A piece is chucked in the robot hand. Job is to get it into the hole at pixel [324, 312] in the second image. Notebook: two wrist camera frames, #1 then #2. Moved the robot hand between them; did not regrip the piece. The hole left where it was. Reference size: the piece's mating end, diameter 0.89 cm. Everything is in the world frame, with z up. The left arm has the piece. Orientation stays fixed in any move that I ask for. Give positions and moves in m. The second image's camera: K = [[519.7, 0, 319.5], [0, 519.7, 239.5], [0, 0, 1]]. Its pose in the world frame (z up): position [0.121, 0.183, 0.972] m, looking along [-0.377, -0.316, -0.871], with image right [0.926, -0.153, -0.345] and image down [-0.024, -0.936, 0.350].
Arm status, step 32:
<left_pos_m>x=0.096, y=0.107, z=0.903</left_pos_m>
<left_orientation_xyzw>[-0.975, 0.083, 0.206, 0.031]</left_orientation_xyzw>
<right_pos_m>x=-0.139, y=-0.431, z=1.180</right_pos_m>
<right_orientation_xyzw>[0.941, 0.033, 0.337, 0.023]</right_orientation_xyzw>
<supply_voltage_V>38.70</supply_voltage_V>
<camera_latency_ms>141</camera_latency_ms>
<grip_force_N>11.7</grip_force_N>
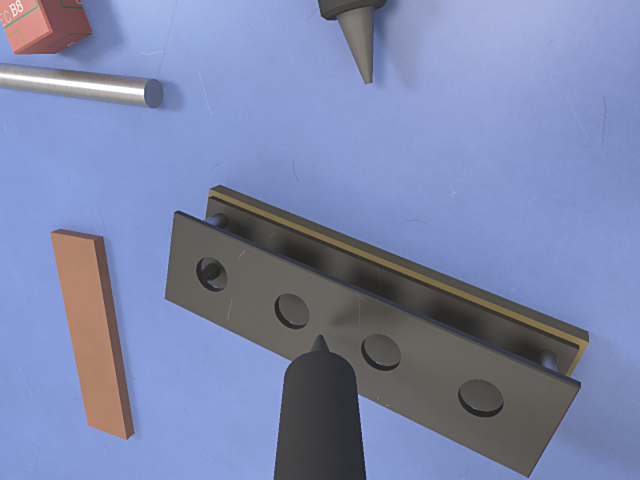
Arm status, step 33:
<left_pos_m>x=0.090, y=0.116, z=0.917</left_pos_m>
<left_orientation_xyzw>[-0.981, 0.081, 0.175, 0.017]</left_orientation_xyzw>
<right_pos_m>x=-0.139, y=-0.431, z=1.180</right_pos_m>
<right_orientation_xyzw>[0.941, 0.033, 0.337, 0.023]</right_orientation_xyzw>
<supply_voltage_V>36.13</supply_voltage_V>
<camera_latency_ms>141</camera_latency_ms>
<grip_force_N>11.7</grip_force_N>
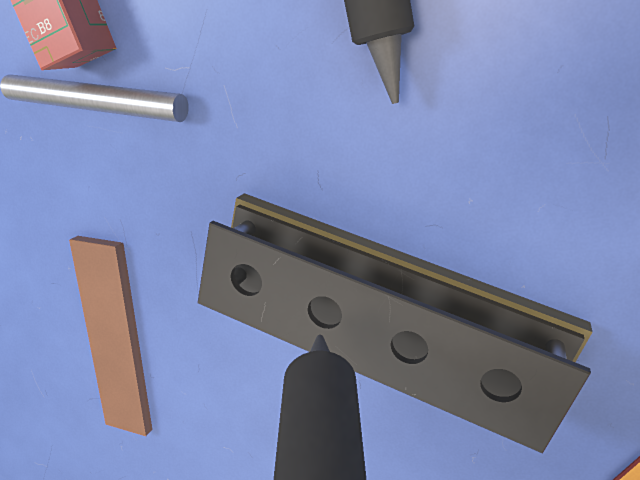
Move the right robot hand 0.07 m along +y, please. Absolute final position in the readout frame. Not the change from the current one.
x=-0.139, y=-0.361, z=1.180

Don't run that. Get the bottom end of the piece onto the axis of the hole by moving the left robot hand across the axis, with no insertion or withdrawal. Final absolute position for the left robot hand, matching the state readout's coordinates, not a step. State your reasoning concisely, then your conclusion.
Now at x=0.090, y=0.116, z=0.917
Move by x=-0.005, y=-0.002, z=0.000
x: 0.090 - 0.005 = 0.085
y: 0.116 - 0.002 = 0.114
z: 0.917 + 0.000 = 0.917
=> x=0.085, y=0.114, z=0.917
